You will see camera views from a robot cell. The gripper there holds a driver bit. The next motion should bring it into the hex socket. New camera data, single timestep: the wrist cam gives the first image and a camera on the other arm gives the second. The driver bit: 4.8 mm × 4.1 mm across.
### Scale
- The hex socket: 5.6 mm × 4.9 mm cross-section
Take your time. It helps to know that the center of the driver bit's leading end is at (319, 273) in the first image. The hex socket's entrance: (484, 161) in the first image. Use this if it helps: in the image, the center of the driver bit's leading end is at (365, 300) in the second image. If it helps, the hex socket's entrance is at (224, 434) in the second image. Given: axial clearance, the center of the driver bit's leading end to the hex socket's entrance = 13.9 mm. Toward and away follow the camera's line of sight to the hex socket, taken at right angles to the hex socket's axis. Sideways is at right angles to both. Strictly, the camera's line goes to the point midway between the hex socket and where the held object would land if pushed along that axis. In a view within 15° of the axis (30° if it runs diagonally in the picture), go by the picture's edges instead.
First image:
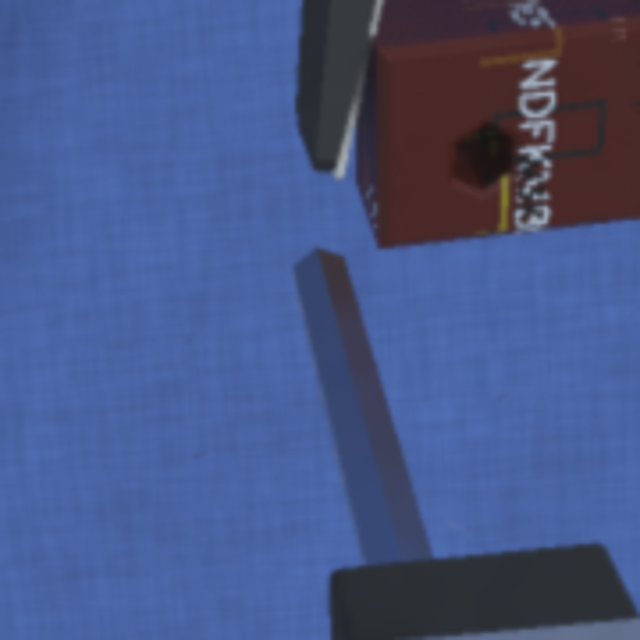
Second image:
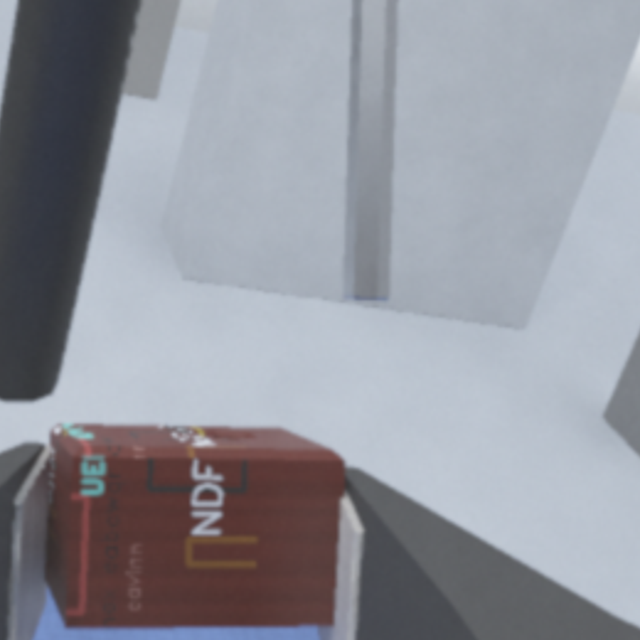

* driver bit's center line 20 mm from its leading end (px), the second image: (371, 109)

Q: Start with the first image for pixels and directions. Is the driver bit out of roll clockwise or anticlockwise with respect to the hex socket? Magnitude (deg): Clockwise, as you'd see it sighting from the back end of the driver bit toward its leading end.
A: 5 deg anticlockwise
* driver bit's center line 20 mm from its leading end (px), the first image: (349, 386)

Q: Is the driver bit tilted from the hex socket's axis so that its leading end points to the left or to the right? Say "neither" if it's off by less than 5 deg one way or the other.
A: neither
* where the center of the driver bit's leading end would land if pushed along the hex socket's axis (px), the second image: (361, 434)
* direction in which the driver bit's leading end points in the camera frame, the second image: [-0.04, 1.00, -0.04]
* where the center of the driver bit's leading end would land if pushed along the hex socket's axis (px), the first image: (301, 207)
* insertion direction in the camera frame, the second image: [-0.04, 1.00, -0.04]
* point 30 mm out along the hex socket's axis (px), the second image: (234, 135)
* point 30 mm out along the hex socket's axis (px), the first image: (556, 311)

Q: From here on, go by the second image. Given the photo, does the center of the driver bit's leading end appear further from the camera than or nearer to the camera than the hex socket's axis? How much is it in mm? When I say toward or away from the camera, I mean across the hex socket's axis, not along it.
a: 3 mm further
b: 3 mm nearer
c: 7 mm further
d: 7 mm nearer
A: c

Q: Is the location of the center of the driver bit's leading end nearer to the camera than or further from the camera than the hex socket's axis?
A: further
